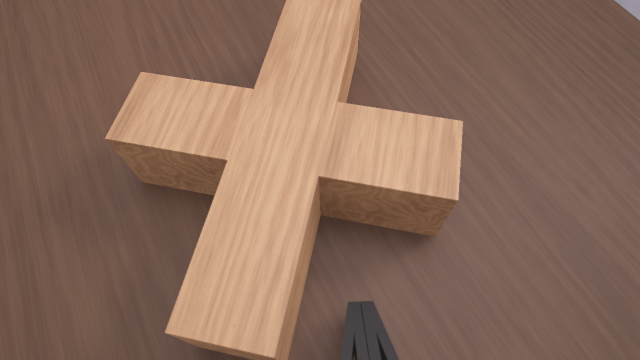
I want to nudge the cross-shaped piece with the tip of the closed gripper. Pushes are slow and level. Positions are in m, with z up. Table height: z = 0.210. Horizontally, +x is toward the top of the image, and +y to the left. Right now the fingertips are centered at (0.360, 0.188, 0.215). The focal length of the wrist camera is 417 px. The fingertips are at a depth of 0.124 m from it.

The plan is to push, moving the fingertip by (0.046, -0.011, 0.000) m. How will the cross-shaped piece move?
It slides, and turns counterclockwise by about 15° (seen from above).

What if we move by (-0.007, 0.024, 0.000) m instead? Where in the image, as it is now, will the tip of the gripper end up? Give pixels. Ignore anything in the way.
(278, 336)
